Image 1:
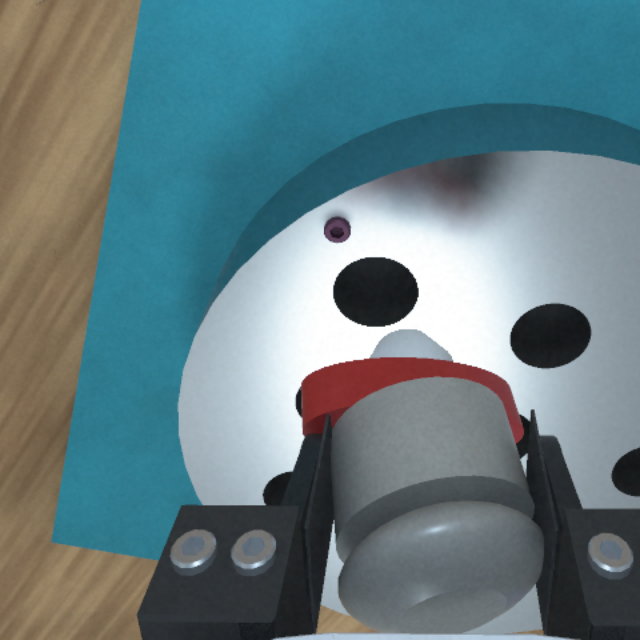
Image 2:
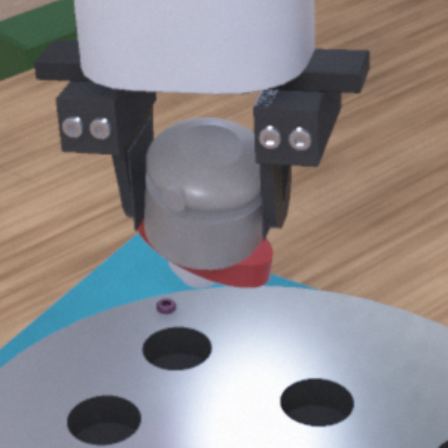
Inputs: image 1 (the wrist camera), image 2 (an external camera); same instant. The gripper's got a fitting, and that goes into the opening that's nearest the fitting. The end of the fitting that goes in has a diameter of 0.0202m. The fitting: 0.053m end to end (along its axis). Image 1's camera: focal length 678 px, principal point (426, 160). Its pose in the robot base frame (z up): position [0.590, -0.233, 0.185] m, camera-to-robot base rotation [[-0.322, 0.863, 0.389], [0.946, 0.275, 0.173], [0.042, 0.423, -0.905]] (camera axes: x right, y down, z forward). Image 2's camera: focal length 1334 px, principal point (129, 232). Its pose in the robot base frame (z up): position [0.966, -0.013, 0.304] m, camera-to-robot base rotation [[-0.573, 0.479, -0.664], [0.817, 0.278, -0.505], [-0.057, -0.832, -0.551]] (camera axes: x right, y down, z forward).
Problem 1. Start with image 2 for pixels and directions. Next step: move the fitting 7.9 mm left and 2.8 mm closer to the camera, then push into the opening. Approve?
No. Tilt the fitting's rear end 4° left and 13° farther from the camera, pivoting on its tip. Then make that move, and push it straight in.
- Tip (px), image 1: (403, 347)
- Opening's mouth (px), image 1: (375, 292)
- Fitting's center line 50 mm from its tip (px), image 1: (448, 591)
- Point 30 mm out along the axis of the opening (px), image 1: (372, 374)
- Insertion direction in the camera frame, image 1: [-0.04, -0.42, 0.90]
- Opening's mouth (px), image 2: (177, 348)
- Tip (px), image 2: (199, 272)
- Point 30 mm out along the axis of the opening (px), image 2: (173, 271)
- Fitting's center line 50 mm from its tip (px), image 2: (209, 154)
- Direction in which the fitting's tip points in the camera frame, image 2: [-0.02, 0.69, 0.73]
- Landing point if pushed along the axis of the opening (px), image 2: (201, 341)
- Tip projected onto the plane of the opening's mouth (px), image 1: (401, 276)
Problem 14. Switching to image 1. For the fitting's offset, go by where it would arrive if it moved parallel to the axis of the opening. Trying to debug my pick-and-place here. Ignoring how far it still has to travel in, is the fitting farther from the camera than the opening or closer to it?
Closer
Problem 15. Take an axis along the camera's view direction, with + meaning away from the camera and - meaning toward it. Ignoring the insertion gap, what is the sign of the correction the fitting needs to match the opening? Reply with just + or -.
+
